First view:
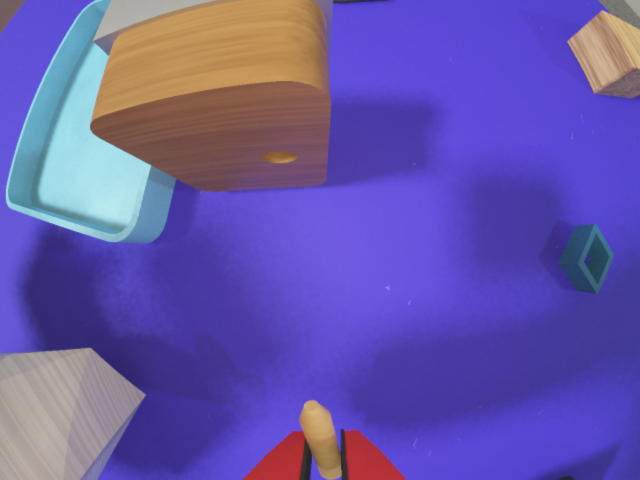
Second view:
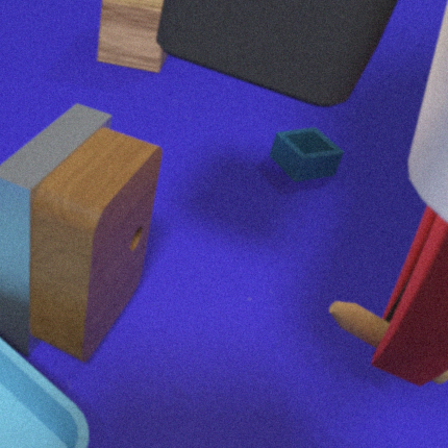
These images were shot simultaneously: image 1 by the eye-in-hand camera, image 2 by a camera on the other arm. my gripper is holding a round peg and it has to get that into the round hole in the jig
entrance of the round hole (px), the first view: [279, 157]
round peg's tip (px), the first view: [311, 405]
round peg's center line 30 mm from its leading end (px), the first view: [330, 466]
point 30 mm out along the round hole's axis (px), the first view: [282, 300]
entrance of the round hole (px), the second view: [136, 238]
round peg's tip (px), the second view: [333, 307]
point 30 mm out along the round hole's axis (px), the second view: [236, 280]
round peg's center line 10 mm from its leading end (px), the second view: [367, 326]
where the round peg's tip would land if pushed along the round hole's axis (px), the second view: [143, 229]
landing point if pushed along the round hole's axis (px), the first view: [301, 156]
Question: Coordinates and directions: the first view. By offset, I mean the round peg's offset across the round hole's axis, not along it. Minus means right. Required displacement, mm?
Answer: 4.8 mm
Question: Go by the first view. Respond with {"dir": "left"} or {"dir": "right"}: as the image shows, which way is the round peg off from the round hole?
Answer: {"dir": "right"}
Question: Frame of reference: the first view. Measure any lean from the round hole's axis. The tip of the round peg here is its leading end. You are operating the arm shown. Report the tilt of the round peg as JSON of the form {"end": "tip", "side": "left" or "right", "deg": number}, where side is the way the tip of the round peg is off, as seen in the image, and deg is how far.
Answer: {"end": "tip", "side": "left", "deg": 10}
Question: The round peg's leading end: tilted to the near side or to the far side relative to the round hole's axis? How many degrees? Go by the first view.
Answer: near side, 18 deg
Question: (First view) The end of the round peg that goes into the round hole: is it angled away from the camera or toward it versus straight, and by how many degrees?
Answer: Toward the camera, 18°
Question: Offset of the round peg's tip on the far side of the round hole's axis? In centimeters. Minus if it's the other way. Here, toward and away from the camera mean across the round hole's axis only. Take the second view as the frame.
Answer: 0.37
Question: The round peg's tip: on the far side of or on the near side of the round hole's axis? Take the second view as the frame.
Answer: far side
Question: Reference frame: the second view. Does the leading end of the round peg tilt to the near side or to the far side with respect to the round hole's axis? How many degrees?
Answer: near side, 19 deg
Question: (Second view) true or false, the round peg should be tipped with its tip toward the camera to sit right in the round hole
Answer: false
